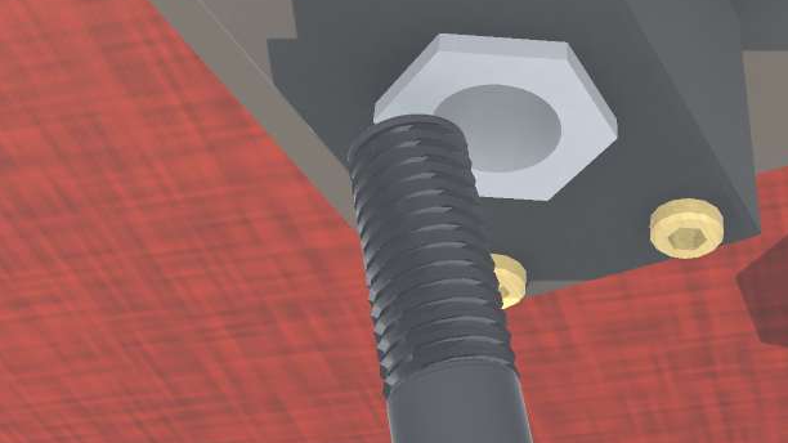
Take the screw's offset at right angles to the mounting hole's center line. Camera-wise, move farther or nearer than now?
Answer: Farther

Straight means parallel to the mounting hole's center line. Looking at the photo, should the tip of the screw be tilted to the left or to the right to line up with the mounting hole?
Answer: To the right.

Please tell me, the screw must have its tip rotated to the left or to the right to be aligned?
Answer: To the right.

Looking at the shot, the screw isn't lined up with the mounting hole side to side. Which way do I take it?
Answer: Right

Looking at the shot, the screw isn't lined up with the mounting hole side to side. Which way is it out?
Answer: Left

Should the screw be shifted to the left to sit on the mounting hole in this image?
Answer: No

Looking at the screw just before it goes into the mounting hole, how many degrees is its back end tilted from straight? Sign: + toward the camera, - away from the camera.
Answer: -4°
